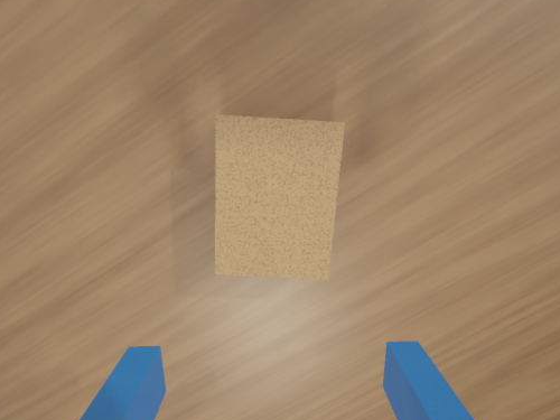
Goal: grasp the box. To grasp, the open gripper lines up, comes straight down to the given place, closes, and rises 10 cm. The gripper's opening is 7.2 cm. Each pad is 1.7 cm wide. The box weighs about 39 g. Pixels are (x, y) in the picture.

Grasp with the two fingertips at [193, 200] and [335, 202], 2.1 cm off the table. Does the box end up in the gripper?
Yes.
